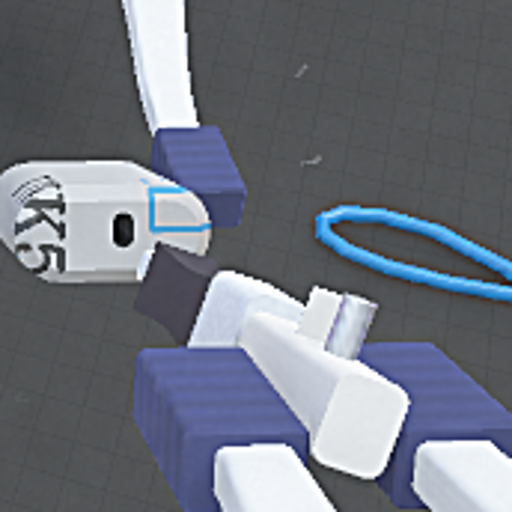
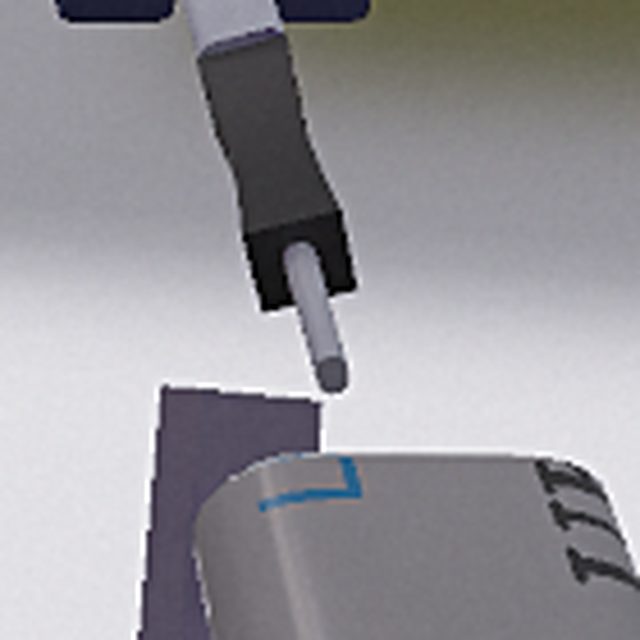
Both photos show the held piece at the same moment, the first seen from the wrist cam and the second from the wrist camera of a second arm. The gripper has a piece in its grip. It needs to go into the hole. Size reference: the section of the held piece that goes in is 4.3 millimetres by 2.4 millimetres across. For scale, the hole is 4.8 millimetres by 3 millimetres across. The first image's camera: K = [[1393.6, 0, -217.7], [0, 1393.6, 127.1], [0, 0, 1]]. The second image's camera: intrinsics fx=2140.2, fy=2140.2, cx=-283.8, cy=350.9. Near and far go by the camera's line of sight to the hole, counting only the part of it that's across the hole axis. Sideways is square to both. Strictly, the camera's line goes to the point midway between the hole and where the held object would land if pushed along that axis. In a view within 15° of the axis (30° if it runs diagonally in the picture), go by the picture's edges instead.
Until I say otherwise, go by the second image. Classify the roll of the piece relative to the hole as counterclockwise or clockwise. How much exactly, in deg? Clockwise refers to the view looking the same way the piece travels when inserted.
20° clockwise
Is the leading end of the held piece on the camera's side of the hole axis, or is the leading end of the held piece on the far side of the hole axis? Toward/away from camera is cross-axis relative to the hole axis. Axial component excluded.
far side
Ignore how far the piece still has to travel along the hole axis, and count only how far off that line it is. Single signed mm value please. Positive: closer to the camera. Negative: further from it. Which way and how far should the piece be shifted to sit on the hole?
2.2
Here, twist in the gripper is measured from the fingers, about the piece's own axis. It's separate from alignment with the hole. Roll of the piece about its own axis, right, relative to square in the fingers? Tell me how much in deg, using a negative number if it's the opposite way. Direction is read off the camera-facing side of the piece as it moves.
-20
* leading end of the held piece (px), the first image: (147, 265)
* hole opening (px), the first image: (123, 230)
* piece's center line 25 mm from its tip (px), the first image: (207, 310)
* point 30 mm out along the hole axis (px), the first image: (185, 274)
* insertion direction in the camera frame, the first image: [0.00, -0.10, 1.00]
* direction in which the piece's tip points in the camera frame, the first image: [0.00, -0.10, 1.00]
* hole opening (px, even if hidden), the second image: (378, 493)
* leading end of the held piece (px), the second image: (332, 375)
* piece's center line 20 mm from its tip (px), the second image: (280, 190)
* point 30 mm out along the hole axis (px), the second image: (293, 194)
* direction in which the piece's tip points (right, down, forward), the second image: [0.00, 0.71, -0.70]
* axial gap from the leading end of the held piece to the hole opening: 13.1 mm
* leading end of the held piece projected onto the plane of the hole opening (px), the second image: (371, 516)
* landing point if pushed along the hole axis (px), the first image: (122, 246)
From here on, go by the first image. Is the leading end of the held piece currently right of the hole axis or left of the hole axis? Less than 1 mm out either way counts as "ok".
ok
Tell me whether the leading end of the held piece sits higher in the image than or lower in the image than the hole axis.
lower
